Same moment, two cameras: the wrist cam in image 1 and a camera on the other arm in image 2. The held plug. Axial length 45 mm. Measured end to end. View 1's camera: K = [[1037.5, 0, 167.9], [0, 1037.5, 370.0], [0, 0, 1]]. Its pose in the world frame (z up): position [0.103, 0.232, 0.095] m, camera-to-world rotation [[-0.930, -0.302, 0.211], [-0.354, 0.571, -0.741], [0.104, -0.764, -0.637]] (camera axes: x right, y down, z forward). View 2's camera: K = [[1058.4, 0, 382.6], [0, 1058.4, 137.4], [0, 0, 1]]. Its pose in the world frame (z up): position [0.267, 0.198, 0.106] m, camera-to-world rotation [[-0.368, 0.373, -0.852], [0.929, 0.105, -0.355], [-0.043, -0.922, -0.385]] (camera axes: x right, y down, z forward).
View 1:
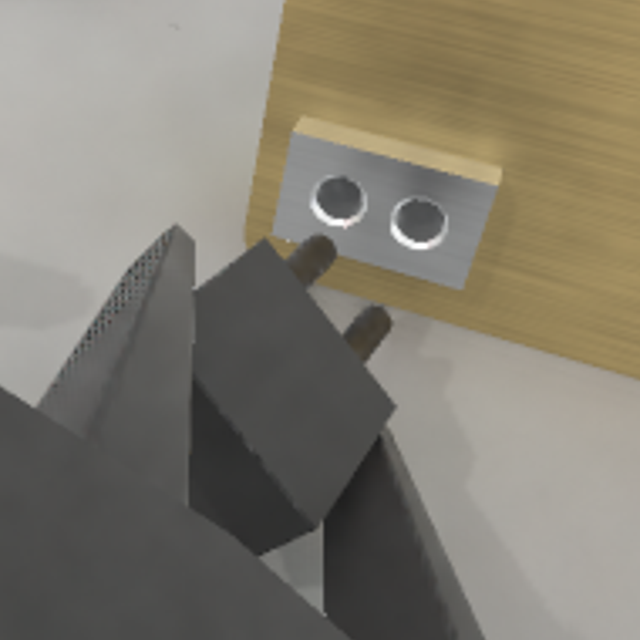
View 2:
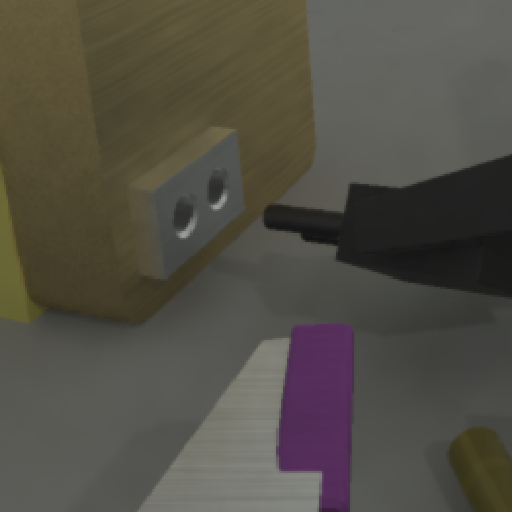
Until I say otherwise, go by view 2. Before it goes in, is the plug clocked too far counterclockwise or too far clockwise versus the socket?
clockwise
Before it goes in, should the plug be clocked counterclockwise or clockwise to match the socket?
counterclockwise
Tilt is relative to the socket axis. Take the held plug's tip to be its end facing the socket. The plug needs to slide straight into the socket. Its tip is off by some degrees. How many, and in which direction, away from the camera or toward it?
10.2 degrees, away from the camera.
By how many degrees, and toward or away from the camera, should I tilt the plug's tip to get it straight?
10.2 degrees, toward the camera.
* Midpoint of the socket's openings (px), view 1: x=378, y=212
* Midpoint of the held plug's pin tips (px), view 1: x=347, y=286
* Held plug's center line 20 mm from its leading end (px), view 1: x=289, y=350
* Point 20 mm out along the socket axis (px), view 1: x=347, y=282
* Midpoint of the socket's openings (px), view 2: x=202, y=201
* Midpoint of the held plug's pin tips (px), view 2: x=289, y=222
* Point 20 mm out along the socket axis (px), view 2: x=298, y=215
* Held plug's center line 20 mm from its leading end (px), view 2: x=383, y=235
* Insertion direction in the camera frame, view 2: [-0.93, -0.11, 0.35]
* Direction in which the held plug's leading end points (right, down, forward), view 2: [-0.86, -0.07, 0.51]
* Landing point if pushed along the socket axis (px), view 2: x=203, y=209
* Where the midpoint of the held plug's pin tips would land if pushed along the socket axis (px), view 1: x=375, y=223
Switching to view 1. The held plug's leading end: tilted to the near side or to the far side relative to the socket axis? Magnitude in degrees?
Far side, 4.5°
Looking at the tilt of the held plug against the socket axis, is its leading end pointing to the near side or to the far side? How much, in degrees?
Far side, 4.5°
